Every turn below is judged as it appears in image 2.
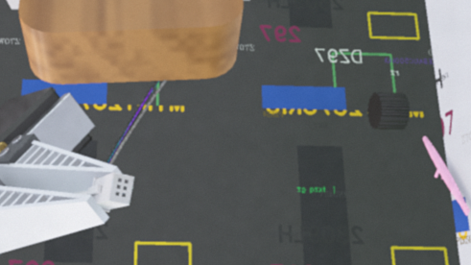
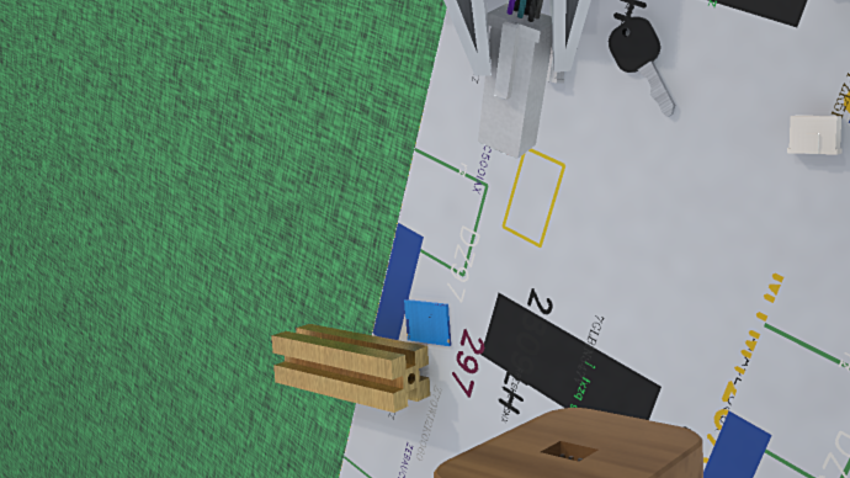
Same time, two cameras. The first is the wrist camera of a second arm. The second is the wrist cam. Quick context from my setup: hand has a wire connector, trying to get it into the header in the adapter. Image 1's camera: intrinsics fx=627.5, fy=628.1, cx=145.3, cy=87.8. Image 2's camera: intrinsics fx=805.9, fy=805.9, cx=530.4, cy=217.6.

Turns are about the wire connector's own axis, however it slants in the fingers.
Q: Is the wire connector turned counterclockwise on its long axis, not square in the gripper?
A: no

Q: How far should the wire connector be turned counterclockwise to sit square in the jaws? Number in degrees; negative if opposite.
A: 32
